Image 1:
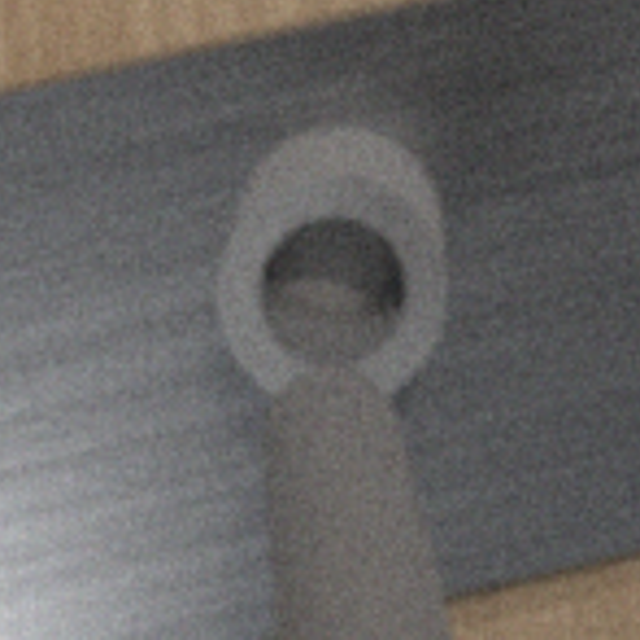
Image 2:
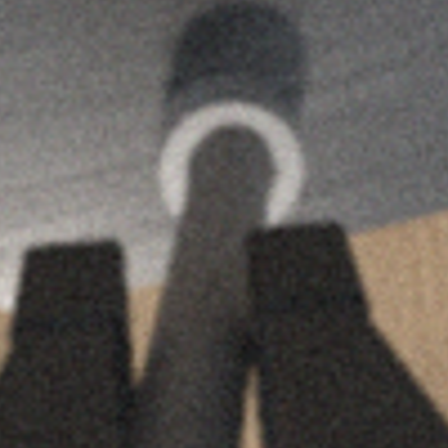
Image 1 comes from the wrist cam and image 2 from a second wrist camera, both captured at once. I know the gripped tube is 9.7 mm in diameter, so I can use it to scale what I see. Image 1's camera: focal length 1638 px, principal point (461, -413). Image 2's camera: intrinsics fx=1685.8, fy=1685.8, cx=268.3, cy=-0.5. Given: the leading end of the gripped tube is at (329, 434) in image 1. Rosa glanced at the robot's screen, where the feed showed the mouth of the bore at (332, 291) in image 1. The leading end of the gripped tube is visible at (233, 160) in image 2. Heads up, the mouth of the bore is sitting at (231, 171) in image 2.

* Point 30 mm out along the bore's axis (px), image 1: (314, 482)
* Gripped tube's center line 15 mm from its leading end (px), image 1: (347, 541)
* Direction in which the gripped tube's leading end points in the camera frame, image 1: [-0.16, 0.06, 0.99]
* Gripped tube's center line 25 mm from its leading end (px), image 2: (219, 243)
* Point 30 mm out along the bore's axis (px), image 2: (246, 263)
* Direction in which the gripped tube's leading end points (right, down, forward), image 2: [0.04, -0.26, 0.97]
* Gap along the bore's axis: 12 mm
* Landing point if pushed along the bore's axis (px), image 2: (228, 130)
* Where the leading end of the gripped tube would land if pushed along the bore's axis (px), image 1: (335, 363)
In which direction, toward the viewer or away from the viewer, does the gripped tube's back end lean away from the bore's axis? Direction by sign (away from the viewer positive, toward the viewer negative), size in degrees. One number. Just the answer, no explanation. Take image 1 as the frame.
-1.7
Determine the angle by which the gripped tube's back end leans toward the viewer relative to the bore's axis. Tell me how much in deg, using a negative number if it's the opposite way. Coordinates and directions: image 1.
1.7
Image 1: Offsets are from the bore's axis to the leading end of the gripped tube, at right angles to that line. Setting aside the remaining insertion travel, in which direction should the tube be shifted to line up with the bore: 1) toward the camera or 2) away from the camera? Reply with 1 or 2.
1
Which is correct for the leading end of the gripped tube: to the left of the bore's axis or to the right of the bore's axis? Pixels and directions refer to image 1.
Right
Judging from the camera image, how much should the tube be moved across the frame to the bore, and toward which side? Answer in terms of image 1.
1 mm toward the left
